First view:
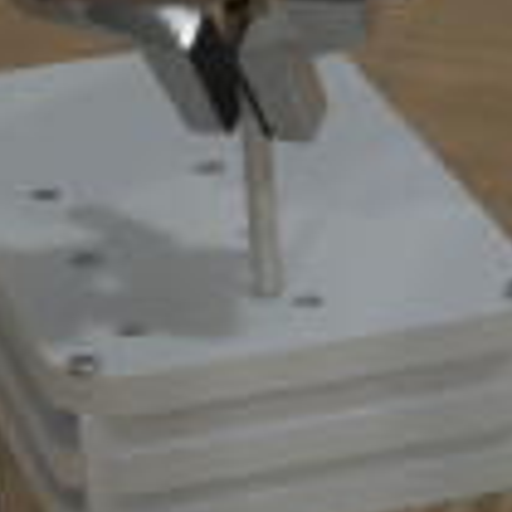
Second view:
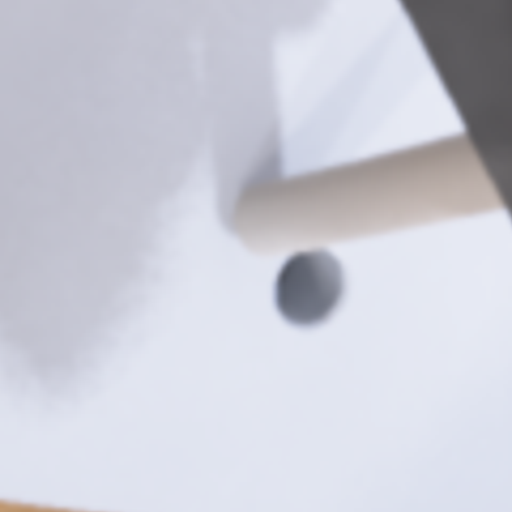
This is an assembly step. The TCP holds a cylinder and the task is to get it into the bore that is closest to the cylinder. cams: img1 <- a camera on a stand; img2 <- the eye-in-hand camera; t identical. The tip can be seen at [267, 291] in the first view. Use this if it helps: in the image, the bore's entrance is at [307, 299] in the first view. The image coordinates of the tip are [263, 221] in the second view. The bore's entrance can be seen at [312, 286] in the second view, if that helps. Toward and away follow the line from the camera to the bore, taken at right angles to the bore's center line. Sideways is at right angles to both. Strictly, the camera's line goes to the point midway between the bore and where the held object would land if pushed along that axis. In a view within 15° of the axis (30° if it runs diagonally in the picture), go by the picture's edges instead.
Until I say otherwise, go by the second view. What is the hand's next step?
Tilt the cylinder's back end 22 deg toward the bottom of the picture, pivoting on its tip. Move the cylinder 3 mm toward the bottom of the picture and 6 mm to the far side. Then slide it straight in.
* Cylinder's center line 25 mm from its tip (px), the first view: [256, 145]
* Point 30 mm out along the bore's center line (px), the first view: [298, 136]
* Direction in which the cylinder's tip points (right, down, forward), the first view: [0.08, 1.00, 0.03]
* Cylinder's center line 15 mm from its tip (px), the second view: [432, 182]
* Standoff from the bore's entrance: 1 mm
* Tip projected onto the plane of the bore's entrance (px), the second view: [255, 217]
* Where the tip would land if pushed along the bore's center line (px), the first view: [268, 297]
